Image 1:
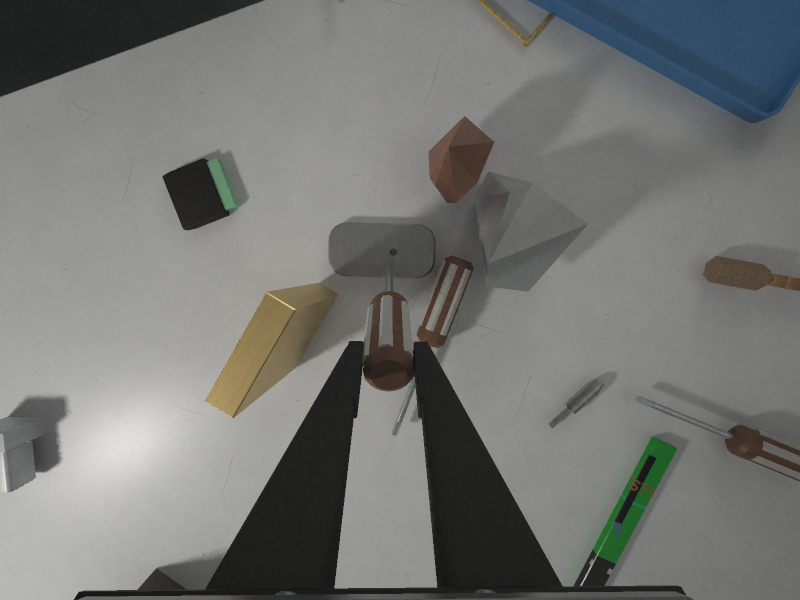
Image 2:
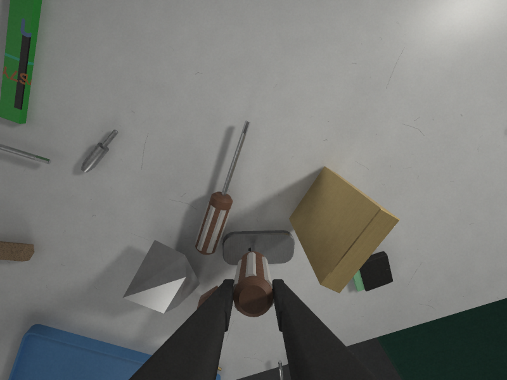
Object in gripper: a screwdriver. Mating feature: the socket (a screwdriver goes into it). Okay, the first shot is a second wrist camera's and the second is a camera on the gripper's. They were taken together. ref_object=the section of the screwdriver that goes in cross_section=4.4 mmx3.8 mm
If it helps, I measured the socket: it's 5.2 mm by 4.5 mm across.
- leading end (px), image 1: (389, 261)
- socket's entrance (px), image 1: (393, 252)
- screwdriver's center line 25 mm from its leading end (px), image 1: (389, 275)
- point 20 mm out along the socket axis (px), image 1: (391, 251)
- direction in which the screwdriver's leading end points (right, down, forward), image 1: [-0.02, -0.43, 0.90]
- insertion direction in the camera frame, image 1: [0.06, -0.09, 0.99]
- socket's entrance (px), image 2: (250, 249)
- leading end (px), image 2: (253, 244)
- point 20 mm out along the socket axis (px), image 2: (252, 261)
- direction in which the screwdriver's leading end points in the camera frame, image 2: [0.00, 0.00, 1.00]
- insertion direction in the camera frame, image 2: [-0.08, -0.35, 0.93]
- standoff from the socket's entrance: 1 mm
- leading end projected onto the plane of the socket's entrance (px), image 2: (253, 243)
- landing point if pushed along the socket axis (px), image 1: (389, 261)
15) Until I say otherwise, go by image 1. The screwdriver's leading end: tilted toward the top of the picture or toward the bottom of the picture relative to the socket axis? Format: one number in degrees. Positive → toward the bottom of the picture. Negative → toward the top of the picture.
-20
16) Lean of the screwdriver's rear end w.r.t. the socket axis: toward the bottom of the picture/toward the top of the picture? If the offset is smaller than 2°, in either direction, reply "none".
down
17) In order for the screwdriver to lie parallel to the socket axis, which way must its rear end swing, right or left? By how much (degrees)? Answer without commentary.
4° left
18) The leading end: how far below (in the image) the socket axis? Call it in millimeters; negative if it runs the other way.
+6
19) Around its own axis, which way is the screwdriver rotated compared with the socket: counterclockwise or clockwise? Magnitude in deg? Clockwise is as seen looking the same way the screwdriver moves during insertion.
Hard to tell from this view: somewhere between 16° clockwise and 20° counterclockwise. I'd look again from closer, or from another side.
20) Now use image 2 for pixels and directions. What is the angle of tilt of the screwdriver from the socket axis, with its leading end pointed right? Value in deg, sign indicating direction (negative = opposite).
+2
